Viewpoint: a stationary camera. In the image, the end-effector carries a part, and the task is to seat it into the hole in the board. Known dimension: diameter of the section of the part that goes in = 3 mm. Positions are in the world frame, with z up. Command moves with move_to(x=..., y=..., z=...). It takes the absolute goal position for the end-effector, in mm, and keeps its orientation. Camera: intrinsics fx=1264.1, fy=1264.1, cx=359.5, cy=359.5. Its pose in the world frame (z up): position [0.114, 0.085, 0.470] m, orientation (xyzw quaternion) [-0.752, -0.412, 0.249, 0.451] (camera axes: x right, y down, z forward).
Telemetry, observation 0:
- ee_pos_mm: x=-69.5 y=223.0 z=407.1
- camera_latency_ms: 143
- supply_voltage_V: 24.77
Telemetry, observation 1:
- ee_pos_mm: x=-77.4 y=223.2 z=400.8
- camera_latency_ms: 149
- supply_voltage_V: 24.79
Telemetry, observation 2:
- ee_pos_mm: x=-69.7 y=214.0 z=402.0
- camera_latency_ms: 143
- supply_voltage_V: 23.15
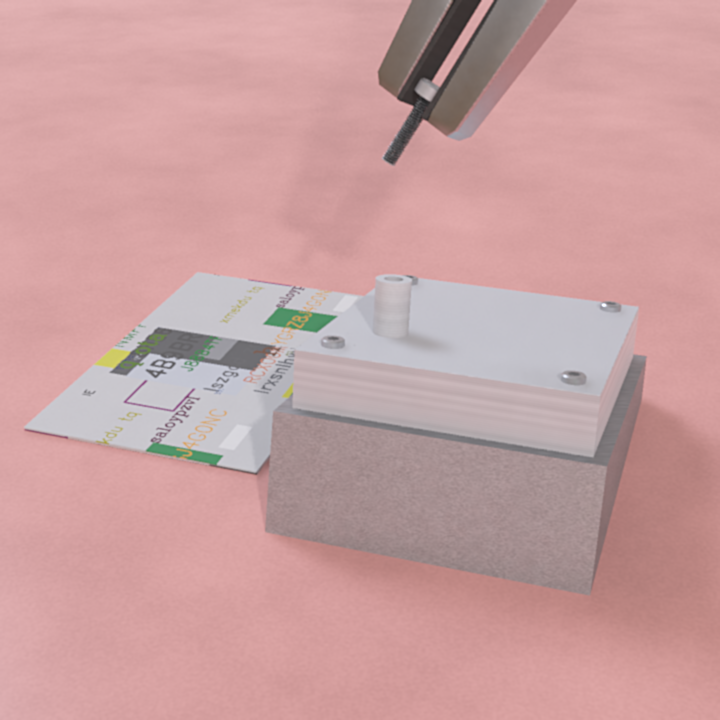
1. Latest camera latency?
143 ms
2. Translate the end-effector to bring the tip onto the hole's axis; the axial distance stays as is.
move_to(x=-68.3, y=216.0, z=401.9)
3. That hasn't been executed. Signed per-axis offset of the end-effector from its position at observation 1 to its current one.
x=7.7 y=-9.2 z=1.2
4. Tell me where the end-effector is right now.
x=-69.7 y=214.0 z=402.0
